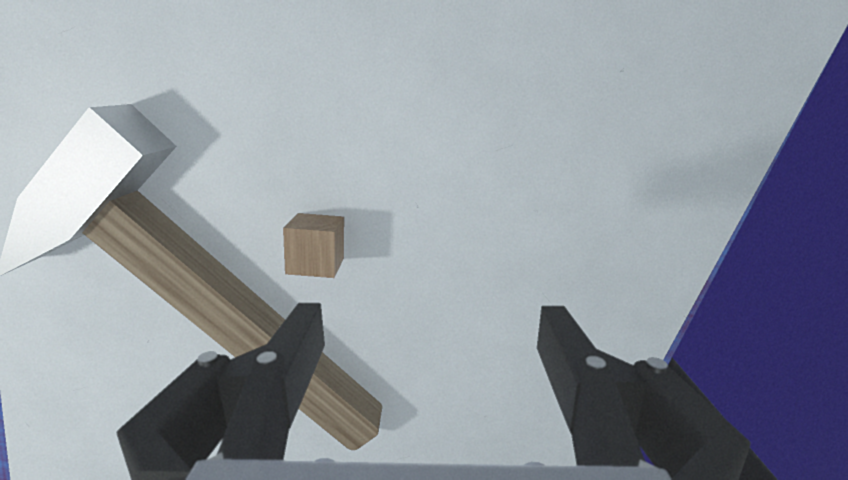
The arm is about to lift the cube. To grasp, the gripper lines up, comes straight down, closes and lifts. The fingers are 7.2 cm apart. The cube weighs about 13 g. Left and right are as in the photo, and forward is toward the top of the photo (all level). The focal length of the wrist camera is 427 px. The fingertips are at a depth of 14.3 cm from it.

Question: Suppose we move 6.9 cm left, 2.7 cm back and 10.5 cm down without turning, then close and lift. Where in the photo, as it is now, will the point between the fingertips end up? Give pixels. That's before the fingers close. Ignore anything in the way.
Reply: (314, 268)

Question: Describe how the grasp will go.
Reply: It's held firmly, and lifts cleanly.
